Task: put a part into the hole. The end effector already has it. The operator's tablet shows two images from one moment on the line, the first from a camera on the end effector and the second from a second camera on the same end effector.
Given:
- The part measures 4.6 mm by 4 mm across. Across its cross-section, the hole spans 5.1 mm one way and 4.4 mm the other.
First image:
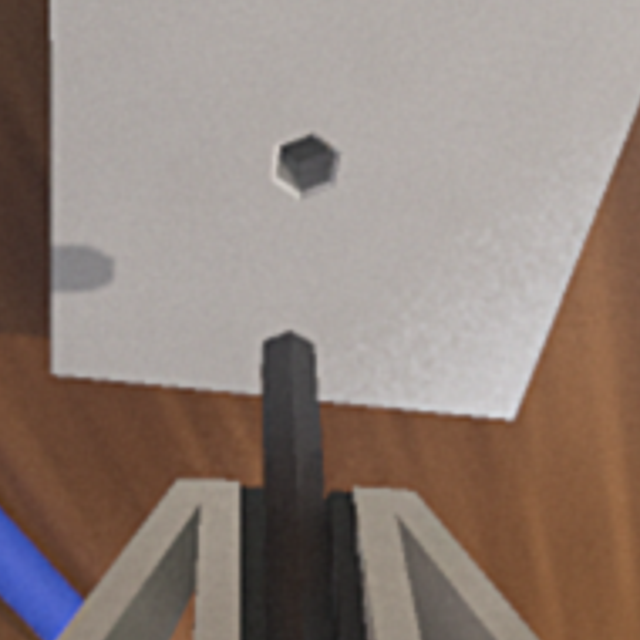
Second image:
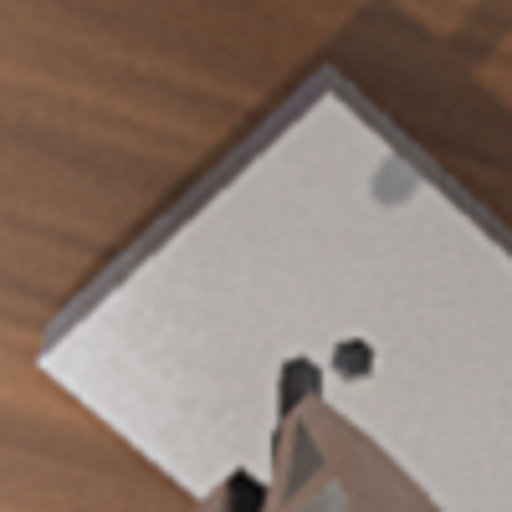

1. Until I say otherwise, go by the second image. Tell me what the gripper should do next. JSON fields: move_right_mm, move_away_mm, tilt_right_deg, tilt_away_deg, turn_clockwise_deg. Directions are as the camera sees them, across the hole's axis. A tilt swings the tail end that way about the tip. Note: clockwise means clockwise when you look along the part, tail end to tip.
{"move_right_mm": 5.7, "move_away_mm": 6.9, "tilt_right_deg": 0, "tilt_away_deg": 0, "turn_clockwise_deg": 3}
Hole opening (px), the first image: [305, 166]
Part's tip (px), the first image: [287, 352]
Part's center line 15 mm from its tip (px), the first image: [292, 491]
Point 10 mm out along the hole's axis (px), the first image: [310, 233]
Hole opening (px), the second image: [354, 359]
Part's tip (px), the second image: [299, 373]
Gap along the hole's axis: 12 mm
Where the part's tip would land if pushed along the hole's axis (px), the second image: [297, 304]
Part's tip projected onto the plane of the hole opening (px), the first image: [283, 261]
